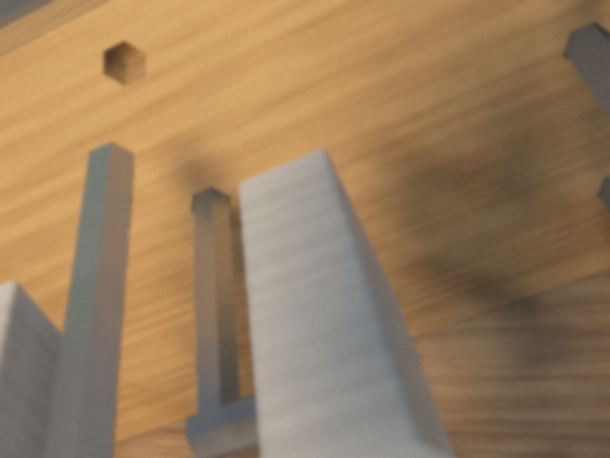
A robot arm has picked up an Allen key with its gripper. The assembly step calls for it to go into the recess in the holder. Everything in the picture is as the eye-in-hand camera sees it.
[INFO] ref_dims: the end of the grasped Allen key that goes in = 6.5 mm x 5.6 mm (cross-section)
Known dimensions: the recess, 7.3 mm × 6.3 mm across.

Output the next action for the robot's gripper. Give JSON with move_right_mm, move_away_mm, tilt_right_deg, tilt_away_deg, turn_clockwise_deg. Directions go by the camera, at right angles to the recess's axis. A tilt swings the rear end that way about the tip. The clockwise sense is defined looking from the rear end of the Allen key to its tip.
{"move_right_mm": 0.2, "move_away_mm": -0.2, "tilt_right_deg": 0, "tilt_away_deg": 0, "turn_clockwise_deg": 0}
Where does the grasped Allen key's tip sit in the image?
(112, 161)
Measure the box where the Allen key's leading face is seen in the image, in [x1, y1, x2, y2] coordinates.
[89, 140, 134, 182]
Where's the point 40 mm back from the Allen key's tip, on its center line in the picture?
(86, 395)
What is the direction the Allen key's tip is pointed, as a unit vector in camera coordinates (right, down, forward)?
[-0.03, -0.68, 0.74]
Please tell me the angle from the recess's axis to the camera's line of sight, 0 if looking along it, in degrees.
27°
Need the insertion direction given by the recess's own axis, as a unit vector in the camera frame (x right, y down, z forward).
[-0.03, -0.67, 0.74]
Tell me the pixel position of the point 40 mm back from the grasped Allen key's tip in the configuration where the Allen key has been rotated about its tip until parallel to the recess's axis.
(86, 395)
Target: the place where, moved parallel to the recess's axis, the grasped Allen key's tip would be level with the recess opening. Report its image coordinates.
(123, 64)
